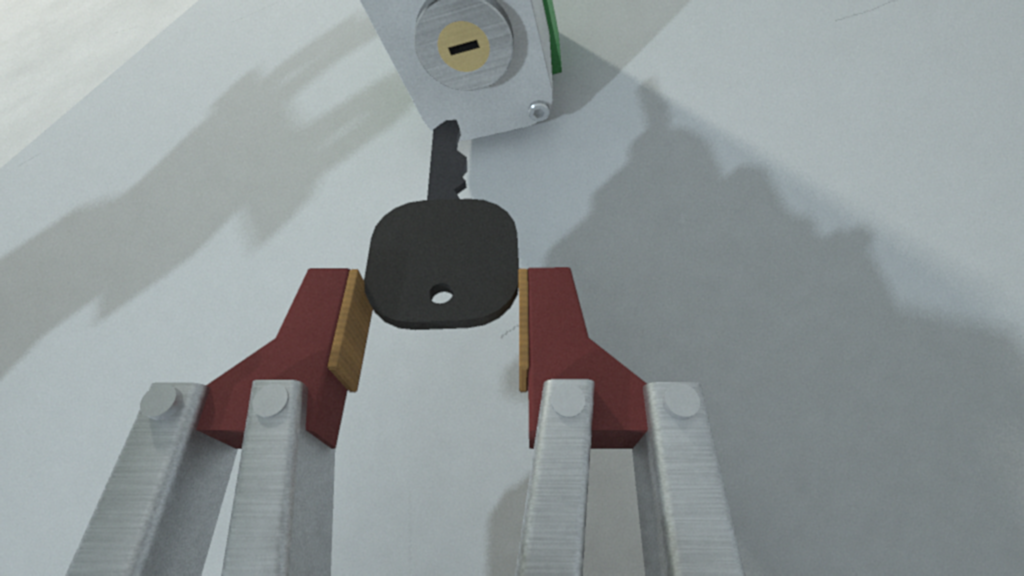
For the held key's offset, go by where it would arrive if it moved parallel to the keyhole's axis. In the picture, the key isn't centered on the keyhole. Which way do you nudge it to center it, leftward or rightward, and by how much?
Rightward, 1 mm

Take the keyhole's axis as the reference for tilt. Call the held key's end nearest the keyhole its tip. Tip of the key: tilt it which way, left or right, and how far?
2° to the right

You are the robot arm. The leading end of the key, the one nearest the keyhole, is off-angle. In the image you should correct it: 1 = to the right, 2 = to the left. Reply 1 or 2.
1

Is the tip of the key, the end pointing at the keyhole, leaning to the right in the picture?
No

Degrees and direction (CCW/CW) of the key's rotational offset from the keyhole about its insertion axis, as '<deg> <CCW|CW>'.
15 CW

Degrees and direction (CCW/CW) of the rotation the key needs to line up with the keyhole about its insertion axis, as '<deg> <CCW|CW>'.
15 CCW

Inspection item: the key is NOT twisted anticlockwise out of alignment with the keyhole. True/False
True

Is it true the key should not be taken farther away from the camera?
No
